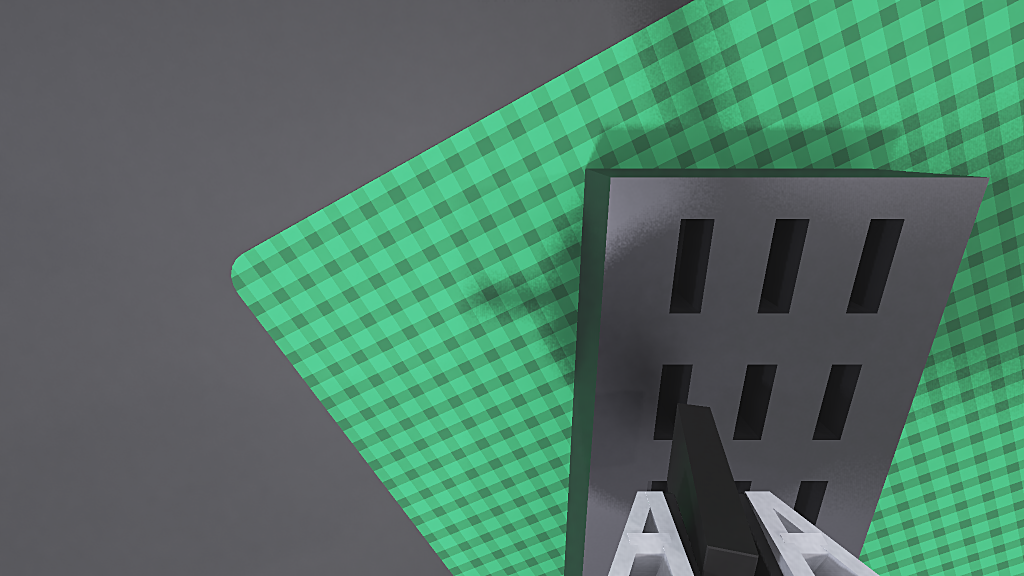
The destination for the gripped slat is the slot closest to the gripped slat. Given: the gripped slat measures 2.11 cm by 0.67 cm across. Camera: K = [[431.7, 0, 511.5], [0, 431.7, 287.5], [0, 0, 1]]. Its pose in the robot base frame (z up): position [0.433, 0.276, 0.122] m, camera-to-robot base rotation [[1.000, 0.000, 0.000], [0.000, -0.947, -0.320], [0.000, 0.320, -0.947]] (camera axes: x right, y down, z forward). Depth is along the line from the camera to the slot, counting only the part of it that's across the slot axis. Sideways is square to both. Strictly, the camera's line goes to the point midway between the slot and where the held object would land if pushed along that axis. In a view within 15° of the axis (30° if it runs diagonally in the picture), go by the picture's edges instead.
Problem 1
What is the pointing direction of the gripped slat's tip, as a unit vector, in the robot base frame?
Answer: [0.24, -0.01, -0.97]

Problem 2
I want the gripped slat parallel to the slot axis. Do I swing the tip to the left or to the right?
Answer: left

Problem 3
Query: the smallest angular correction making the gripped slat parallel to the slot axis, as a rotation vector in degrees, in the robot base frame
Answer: [1, 14, 0]

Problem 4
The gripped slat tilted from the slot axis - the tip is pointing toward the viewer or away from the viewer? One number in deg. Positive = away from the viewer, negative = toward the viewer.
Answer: 8

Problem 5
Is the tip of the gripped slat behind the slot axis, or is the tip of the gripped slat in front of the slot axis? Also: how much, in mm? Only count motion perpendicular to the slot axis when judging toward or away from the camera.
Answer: behind, 4.3 mm

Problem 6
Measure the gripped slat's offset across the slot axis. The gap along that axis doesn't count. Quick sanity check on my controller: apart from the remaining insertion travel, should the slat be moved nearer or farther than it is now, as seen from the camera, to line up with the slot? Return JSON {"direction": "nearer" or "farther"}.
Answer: {"direction": "nearer"}

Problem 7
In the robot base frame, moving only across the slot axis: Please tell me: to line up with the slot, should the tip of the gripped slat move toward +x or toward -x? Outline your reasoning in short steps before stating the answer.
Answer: Move to the right ≈ 1.9 mm, along [0.85, 0.53, 0.00]
Move away from the viewer ≈ -4.3 mm, along [0.53, -0.85, 0.00]
x: 1.9 × 0.85 + -4.3 × 0.53 = -0.7 mm
So: -x

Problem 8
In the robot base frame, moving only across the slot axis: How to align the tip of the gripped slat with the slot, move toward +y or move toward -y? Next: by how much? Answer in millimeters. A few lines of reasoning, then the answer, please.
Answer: Move to the right ≈ 1.9 mm, along [0.85, 0.53, 0.00]
Move away from the viewer ≈ -4.3 mm, along [0.53, -0.85, 0.00]
y: 1.9 × 0.53 + -4.3 × -0.85 = 4.7 mm
So: +y, 4.7 mm

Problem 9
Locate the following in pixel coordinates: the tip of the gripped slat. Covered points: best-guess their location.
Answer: (687, 444)

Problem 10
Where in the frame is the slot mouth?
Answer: (672, 403)

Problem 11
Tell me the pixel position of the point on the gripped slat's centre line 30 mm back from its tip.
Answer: (711, 560)

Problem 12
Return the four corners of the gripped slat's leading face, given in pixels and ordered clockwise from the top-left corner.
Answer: (677, 402), (709, 406), (696, 484), (666, 479)

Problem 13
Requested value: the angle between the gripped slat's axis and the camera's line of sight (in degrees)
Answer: 37°

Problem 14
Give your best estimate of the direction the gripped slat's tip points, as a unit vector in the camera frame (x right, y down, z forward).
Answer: [0.24, -0.30, 0.92]

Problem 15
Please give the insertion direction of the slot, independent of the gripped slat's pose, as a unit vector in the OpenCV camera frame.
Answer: [0.00, -0.32, 0.95]

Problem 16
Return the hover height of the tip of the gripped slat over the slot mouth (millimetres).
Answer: 9.4 mm

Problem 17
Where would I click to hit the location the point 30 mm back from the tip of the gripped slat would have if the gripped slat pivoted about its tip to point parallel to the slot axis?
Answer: (758, 567)

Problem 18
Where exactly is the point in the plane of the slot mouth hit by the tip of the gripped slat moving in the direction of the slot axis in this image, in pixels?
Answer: (672, 419)
